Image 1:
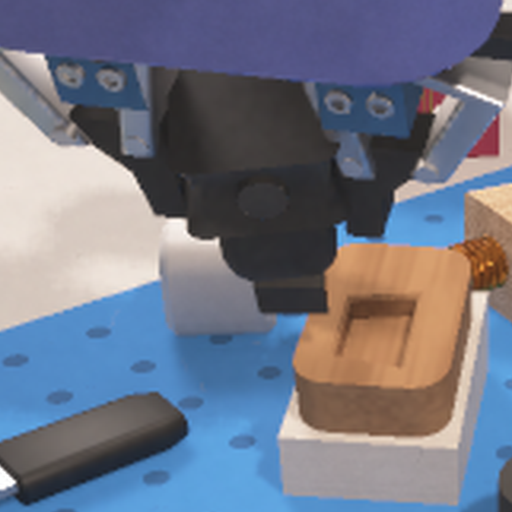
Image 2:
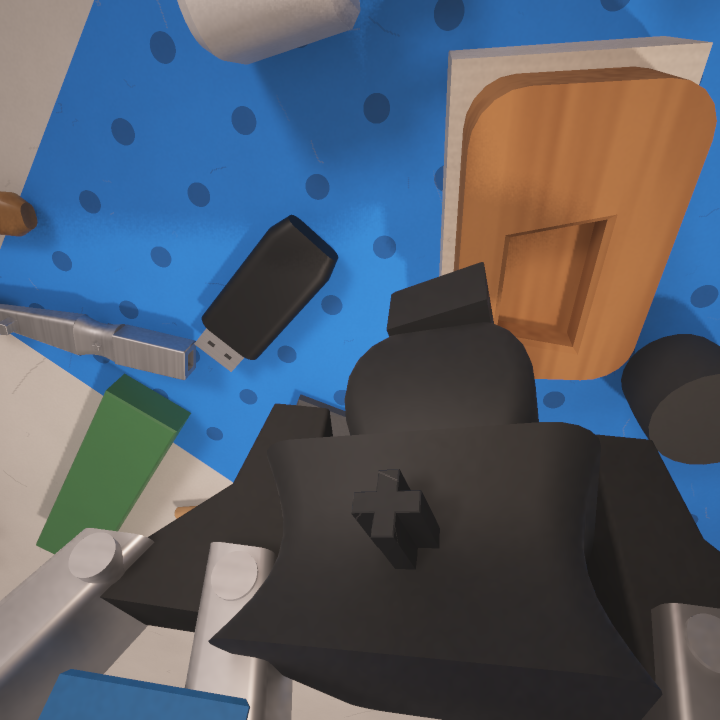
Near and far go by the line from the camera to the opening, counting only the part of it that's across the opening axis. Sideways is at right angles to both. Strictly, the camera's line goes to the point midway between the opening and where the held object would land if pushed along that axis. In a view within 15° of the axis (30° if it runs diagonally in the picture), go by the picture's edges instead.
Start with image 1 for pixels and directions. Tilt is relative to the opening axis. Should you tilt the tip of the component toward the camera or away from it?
toward

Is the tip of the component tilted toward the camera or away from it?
away

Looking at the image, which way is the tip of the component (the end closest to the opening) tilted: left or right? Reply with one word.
right

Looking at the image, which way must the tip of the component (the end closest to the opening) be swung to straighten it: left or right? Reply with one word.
left

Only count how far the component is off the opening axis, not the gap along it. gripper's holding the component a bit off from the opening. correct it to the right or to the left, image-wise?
to the right

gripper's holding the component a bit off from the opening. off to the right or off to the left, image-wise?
to the left

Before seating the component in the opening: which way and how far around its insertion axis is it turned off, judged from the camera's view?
counterclockwise 14°

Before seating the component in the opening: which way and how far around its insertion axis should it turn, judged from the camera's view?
clockwise 14°

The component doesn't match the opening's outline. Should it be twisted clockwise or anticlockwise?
clockwise
